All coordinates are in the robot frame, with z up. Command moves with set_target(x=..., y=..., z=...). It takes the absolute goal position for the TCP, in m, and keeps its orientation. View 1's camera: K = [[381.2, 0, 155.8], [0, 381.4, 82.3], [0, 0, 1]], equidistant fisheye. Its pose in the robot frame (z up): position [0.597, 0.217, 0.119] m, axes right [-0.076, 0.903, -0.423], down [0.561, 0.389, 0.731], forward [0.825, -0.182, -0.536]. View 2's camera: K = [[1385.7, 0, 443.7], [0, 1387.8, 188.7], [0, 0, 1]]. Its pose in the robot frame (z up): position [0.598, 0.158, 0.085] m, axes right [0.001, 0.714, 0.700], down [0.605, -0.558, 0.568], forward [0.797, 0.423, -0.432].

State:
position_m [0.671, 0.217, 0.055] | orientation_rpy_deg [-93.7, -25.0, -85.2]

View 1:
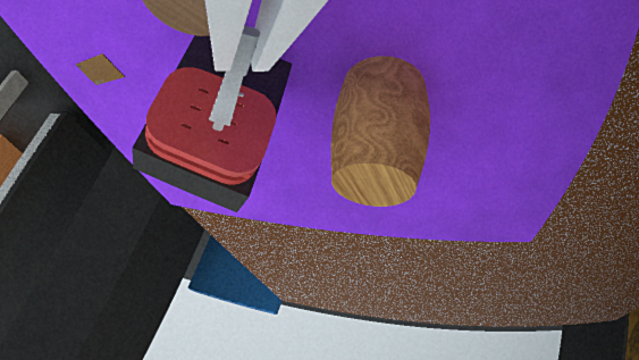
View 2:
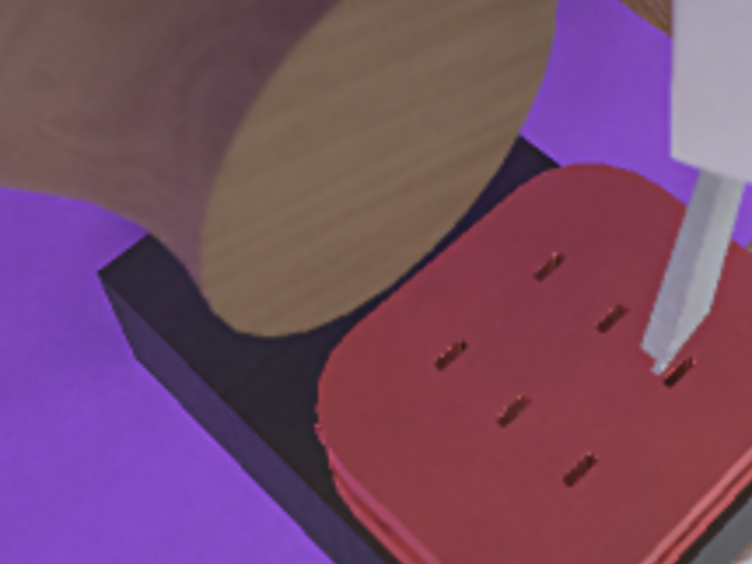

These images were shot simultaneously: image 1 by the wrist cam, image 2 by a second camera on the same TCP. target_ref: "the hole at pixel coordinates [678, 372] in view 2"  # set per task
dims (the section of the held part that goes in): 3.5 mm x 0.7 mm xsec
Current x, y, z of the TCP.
[0.671, 0.217, 0.055]
